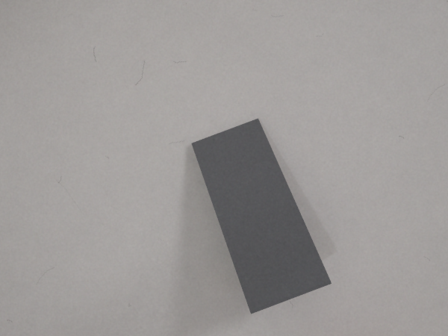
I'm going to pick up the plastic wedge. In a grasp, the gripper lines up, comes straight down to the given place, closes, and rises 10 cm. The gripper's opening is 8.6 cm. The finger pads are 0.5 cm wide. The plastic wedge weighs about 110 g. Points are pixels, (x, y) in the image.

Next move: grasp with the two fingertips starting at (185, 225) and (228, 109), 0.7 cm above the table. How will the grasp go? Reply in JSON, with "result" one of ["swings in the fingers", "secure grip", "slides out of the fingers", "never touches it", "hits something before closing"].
{"result": "slides out of the fingers"}
